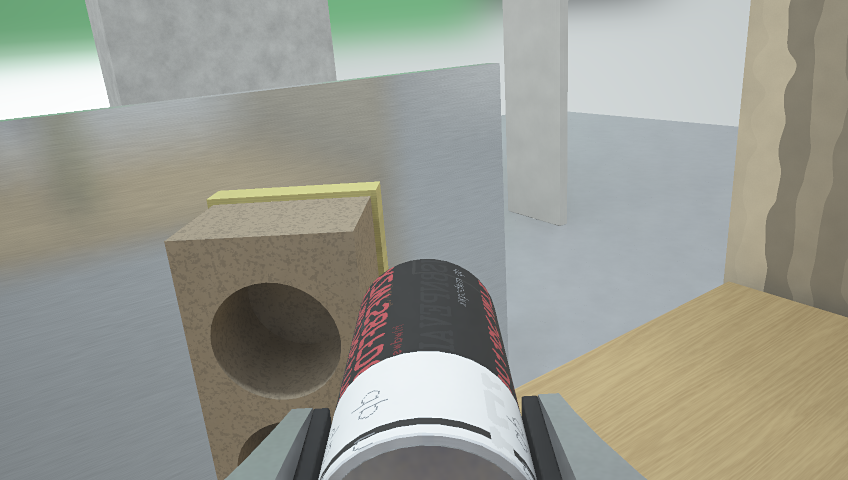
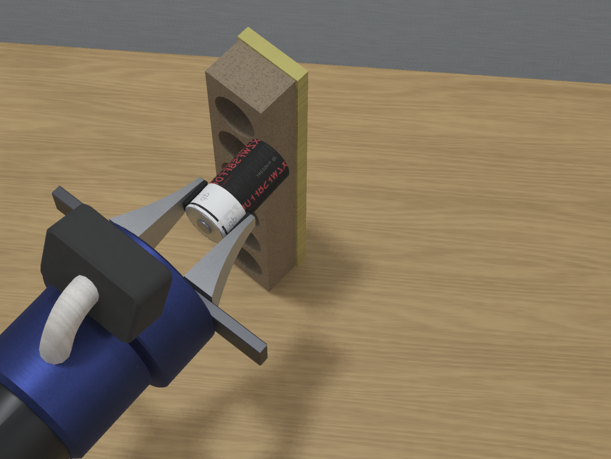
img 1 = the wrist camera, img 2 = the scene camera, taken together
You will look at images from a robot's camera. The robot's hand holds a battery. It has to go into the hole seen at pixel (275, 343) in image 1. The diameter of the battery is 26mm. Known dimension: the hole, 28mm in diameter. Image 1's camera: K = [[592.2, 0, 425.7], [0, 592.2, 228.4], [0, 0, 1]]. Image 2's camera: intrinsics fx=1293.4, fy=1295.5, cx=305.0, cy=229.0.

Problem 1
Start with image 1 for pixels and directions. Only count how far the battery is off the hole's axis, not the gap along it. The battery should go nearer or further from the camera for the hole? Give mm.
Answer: Further, 21 mm.

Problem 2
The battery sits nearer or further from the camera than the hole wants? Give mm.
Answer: Nearer, 21 mm.

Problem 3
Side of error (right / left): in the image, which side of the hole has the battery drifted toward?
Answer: Right

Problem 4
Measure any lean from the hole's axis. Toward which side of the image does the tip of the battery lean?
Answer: Left

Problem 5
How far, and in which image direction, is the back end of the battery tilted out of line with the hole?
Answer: 2° to the right
